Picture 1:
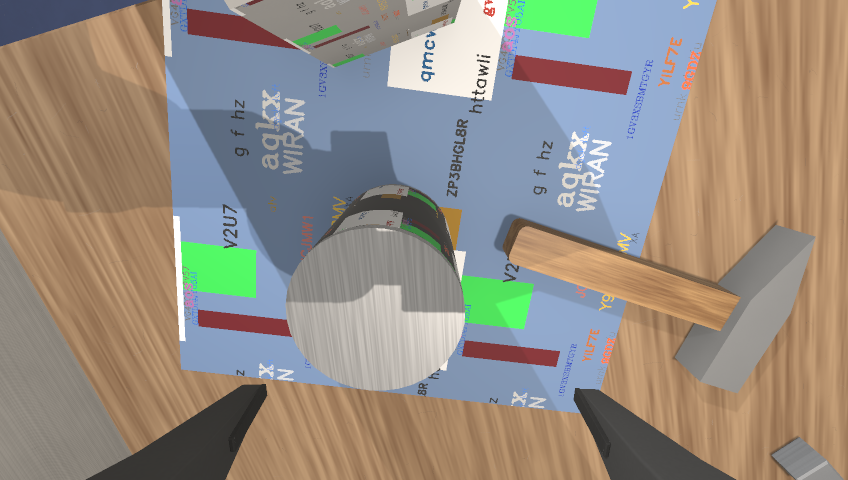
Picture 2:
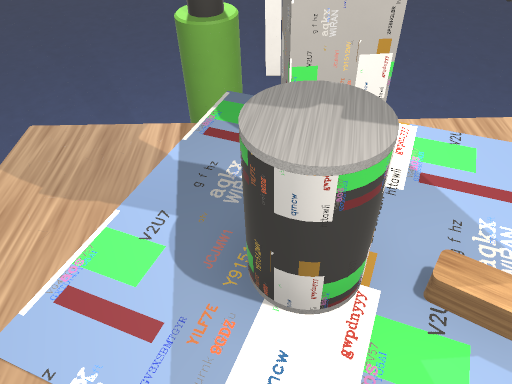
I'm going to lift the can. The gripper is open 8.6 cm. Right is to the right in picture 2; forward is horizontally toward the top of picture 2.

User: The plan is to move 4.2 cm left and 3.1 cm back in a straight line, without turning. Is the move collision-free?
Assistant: Yes
